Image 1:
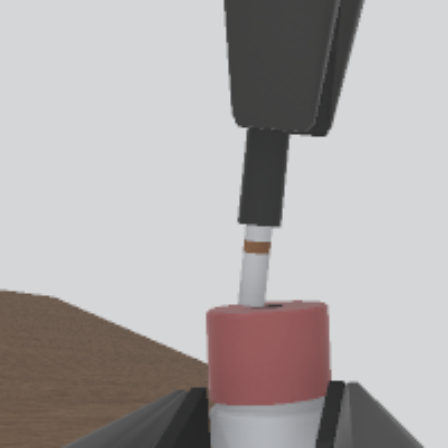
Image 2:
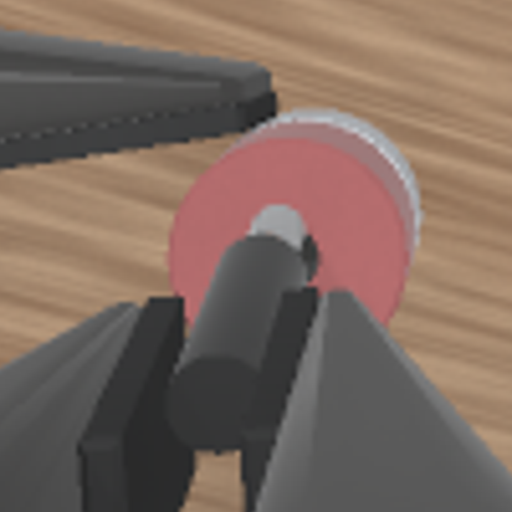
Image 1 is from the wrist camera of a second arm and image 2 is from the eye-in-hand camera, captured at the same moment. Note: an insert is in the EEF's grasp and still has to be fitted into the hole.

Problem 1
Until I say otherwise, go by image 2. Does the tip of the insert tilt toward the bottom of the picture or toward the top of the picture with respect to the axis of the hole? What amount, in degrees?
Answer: up, 8 degrees
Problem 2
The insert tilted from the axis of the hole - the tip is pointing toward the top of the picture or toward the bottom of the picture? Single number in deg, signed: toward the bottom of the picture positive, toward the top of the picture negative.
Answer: -8
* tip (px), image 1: (251, 304)
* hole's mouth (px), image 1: (267, 306)
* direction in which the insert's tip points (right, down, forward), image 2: [-0.04, -0.14, 0.99]
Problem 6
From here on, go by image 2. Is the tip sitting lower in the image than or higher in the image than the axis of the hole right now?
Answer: higher
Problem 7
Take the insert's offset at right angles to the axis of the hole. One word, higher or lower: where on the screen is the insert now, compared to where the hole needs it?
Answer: higher
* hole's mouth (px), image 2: (287, 258)
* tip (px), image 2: (278, 229)
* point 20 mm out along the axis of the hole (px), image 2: (257, 307)
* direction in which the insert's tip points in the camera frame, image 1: [-0.10, 0.99, 0.01]
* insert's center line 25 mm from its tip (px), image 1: (268, 132)
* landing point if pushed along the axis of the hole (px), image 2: (279, 228)
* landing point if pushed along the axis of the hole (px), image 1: (251, 307)
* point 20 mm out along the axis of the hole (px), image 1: (261, 168)
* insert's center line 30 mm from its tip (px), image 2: (229, 372)
